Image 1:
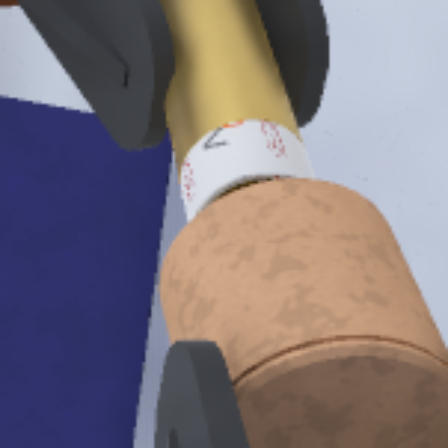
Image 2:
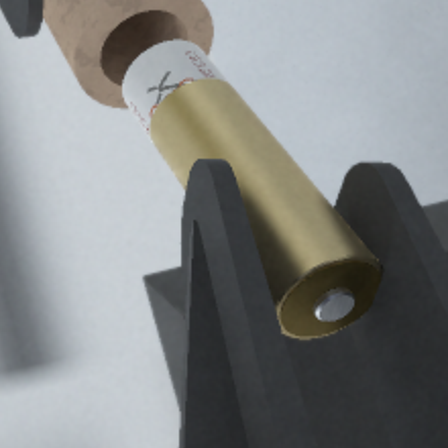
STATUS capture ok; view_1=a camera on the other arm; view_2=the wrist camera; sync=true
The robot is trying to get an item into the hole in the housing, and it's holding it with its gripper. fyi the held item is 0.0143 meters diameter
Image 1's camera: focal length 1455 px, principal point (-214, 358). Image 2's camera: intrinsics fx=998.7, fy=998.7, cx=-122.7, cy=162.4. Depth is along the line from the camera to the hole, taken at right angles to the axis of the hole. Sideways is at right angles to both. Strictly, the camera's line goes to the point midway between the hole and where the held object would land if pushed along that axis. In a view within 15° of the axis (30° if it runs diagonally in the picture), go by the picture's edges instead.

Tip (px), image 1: (259, 229)
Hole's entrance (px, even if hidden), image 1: (276, 275)
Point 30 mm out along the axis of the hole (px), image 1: (225, 126)
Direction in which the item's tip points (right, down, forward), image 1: [-0.09, 0.64, -0.76]
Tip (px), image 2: (163, 77)
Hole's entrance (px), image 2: (144, 49)
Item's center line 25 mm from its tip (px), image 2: (236, 173)
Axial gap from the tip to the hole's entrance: 8.8 mm
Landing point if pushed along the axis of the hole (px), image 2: (144, 48)
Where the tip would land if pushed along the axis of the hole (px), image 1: (275, 277)

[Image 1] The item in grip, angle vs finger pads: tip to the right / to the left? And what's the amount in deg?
15 deg left

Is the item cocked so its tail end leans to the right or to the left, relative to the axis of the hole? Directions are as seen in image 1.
Right

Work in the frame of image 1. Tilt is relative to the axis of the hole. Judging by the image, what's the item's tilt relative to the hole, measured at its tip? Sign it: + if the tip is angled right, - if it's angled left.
-2°

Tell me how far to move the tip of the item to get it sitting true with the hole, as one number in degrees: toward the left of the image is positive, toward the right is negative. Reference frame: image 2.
-2°

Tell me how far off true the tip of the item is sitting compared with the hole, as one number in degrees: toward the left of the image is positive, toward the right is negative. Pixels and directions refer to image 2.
2°
